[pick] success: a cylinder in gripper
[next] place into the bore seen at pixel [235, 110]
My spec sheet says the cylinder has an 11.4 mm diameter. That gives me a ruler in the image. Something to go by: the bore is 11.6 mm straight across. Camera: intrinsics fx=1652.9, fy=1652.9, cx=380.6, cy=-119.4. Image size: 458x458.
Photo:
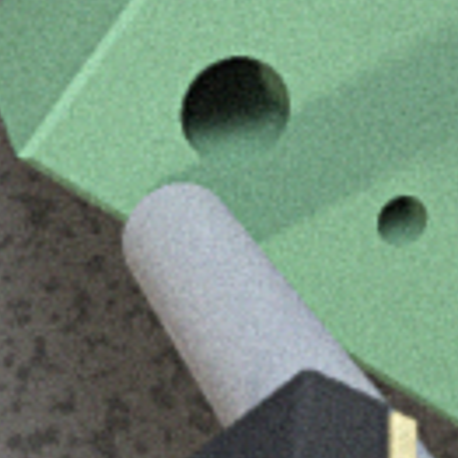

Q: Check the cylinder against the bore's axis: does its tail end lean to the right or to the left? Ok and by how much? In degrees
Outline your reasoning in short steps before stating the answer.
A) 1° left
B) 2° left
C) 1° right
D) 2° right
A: Tip at x=177, y=237
30 mm back along its center line: x=264, y=361
If it were straight, that would be at x=252, y=363
The difference has a component of 12.2 px to the right
At about 11.56 px/mm, that's 12.2 / 11.56 = 1.1 mm
Its tail end leans asin(1.1 / 30) = 2° that way, so its tip points to the left
Answer: D

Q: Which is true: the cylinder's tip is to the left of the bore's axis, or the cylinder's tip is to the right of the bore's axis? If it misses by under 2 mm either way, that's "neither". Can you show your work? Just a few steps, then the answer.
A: Tip at x=177, y=237, bore at x=235, y=110
Gap along the axis ≈ 1.3 mm
Pushed straight in, it lands at x=174, y=232
Its miss has a component of 63.7 px to the left
Scale that way ≈ 9.63 px/mm
Offset = 63.7 / 9.63 = 6.6 mm
Answer: Left

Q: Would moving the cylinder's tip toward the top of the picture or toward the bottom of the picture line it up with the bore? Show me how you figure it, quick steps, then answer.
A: Tip at x=177, y=237, bore at x=235, y=110
Gap along the axis ≈ 1.3 mm
Pushed straight in, it lands at x=174, y=232
Its miss has a component of 114.3 px toward the bottom of the picture
Scale that way ≈ 9.35 px/mm
Offset = 114.3 / 9.35 = 12.2 mm
Answer: Up
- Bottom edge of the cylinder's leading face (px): x=178, y=289
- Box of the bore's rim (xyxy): [180, 56, 290, 164]
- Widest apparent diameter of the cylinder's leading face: 114 px
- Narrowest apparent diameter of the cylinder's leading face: 101 px
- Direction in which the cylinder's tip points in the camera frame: [-0.36, -0.15, 0.92]
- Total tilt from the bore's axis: 2°
